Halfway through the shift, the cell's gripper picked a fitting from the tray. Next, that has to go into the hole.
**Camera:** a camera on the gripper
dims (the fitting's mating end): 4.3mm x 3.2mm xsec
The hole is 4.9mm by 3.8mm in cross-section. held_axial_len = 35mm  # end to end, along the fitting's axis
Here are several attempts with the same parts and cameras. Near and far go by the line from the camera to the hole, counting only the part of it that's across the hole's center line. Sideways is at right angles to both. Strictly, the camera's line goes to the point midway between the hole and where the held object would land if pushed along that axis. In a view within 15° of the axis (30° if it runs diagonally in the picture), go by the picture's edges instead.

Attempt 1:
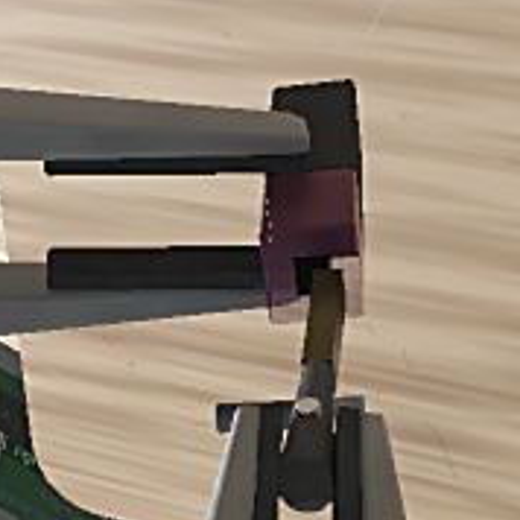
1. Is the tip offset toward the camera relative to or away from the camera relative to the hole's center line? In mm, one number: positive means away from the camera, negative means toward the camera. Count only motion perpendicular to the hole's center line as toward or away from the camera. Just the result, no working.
-0.2
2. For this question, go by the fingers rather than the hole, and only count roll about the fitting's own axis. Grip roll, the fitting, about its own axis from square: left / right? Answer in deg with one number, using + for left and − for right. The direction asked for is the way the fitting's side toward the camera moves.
10.1
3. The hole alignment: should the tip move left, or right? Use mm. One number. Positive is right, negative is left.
-2.1
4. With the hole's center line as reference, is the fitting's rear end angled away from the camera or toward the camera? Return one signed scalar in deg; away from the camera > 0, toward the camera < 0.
7.0

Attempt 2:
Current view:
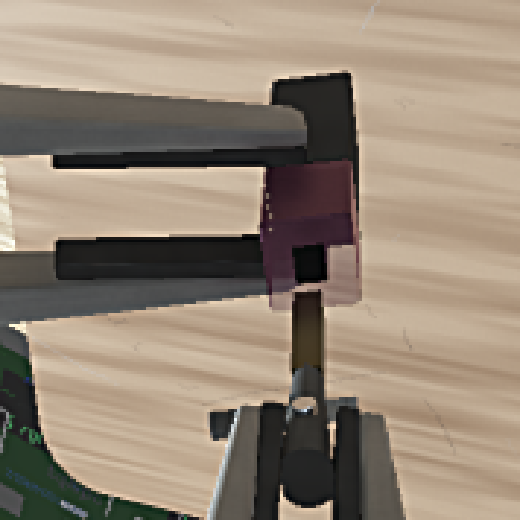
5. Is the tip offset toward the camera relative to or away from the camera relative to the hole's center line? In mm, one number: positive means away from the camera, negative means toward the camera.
0.0
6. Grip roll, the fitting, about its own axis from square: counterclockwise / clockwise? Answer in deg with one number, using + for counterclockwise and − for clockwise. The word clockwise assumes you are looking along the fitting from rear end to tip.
9.9
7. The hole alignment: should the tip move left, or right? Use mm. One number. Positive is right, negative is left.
-0.1
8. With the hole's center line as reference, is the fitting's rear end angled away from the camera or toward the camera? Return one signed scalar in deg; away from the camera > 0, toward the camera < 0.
-0.1

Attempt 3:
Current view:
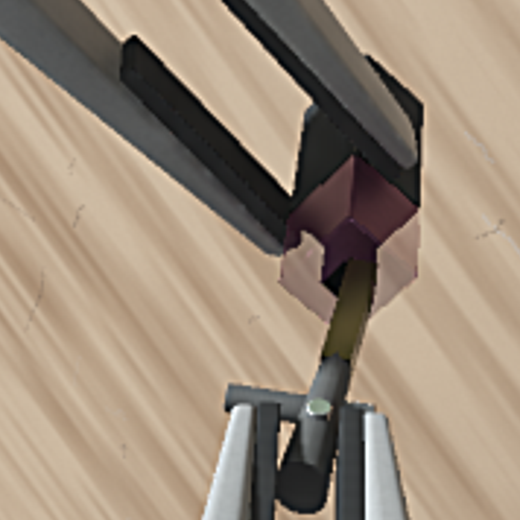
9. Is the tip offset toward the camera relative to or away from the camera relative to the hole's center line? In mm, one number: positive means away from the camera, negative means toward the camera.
-1.9
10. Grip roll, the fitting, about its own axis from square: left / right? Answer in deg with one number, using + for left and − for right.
0.8
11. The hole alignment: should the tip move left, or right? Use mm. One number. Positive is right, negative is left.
-1.6
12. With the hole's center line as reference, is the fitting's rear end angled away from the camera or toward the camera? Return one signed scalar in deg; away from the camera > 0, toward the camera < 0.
6.9

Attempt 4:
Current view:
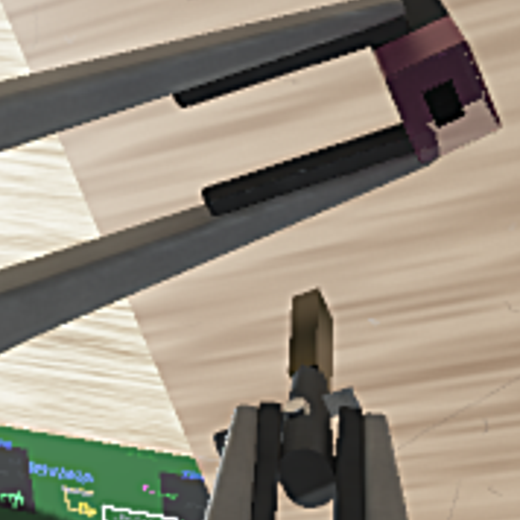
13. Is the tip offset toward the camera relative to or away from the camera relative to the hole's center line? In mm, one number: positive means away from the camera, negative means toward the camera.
9.3
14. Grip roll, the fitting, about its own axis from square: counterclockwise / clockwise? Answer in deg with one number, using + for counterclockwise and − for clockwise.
25.5
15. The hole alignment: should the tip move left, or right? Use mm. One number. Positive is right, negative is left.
21.6
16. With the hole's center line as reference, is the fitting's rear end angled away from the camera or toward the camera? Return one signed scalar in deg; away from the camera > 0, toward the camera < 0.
6.5

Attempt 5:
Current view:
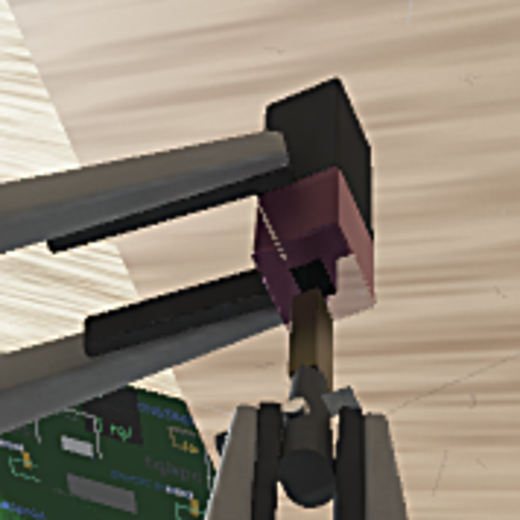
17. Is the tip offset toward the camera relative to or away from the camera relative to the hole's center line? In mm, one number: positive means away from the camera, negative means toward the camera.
-0.1
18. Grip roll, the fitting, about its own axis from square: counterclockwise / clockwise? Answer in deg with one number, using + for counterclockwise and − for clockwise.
26.7
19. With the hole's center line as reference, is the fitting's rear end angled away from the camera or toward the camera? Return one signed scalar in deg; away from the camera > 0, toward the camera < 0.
0.0

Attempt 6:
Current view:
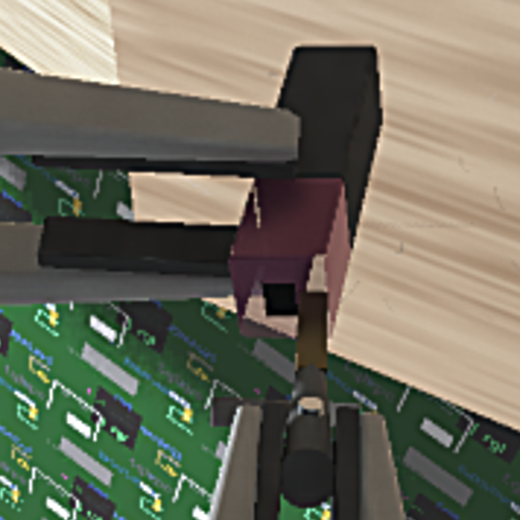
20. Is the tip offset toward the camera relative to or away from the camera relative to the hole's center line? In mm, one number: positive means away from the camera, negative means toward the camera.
-1.3
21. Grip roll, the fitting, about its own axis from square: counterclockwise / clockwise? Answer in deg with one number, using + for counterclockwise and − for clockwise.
0.0
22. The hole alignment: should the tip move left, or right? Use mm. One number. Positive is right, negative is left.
-3.7
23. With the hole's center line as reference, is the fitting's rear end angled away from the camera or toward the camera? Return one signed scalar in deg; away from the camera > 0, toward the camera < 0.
-12.8

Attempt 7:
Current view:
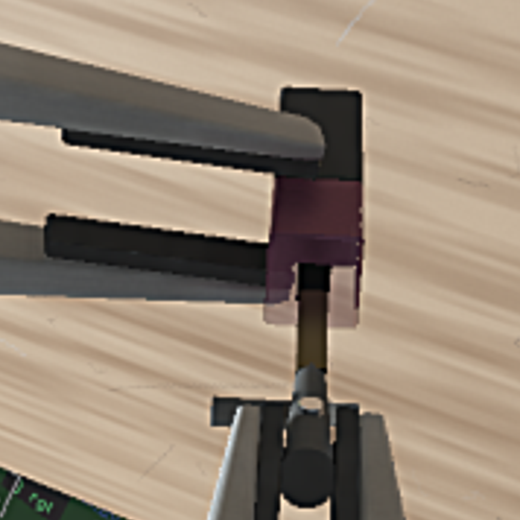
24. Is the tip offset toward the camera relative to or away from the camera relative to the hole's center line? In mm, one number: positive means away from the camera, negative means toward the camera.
0.0
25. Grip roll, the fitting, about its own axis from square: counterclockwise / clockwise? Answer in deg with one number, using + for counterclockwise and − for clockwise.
0.0
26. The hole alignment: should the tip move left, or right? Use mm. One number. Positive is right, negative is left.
0.0
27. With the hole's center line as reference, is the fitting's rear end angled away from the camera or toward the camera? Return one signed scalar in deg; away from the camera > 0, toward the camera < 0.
0.0

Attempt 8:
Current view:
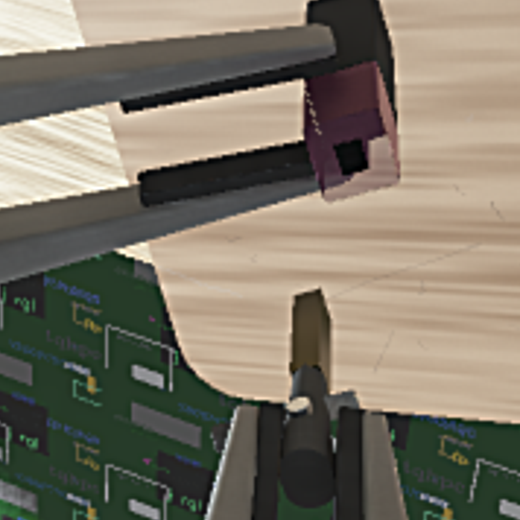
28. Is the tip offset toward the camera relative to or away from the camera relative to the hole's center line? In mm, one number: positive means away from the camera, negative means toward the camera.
-7.0
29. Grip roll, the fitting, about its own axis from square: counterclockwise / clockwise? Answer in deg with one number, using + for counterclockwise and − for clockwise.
20.3
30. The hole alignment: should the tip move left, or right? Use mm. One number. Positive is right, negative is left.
4.7
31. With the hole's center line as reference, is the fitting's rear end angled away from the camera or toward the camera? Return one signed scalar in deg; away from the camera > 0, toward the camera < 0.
-3.0
